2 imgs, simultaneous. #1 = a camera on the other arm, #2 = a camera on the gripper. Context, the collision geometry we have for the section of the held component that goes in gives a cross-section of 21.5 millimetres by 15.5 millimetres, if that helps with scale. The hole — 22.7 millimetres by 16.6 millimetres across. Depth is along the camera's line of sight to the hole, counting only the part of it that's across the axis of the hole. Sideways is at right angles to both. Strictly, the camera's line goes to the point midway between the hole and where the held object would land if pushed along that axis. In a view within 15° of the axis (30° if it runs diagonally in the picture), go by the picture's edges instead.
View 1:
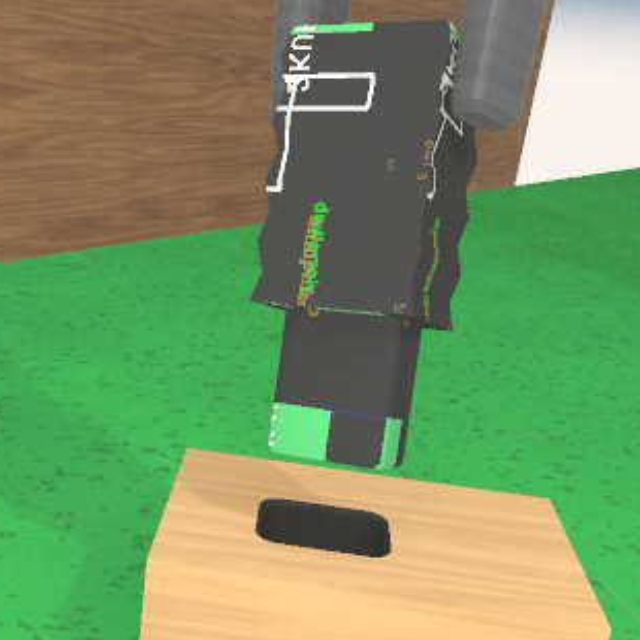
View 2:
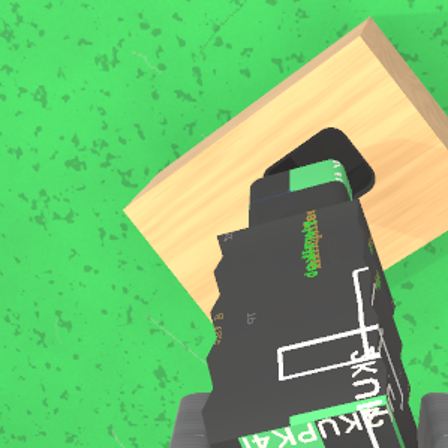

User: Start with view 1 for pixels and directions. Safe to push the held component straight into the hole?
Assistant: Not yet. Tilt the held component's rear end 18° closer to the camera, pivoting on its tip. Roll it 22° counterclockwise, as seen from its rear end. Shift the held component 2.0 mm farther from the camera. Then guide it straight in.

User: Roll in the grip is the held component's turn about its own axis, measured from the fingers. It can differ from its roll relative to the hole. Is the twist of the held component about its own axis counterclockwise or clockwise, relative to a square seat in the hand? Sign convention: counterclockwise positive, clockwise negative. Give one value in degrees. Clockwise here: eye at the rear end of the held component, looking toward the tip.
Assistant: 18

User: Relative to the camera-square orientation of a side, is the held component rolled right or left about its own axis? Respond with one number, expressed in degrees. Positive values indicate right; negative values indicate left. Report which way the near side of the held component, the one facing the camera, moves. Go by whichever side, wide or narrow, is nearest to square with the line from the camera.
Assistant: -19

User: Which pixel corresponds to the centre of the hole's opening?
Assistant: (323, 526)

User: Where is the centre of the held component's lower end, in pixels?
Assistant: (334, 459)

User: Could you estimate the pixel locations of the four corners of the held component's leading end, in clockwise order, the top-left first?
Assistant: (266, 451), (297, 449), (402, 466), (378, 469)

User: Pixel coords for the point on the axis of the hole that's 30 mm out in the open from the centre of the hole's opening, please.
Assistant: (348, 373)

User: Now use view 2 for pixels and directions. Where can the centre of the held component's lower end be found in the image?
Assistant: (303, 195)

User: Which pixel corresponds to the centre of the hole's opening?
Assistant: (318, 179)

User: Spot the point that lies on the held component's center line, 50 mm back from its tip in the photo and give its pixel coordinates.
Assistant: (314, 369)

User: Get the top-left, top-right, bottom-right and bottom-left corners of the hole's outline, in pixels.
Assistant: (261, 177), (334, 126), (376, 181), (302, 230)

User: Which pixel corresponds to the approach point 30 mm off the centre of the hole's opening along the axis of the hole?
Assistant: (296, 230)

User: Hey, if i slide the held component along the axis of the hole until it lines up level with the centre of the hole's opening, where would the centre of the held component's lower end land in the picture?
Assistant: (313, 172)

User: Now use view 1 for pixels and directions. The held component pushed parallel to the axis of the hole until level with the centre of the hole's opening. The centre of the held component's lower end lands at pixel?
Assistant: (323, 531)

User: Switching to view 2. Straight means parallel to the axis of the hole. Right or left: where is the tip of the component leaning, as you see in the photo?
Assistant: left

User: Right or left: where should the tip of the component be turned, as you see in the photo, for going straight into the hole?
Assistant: right
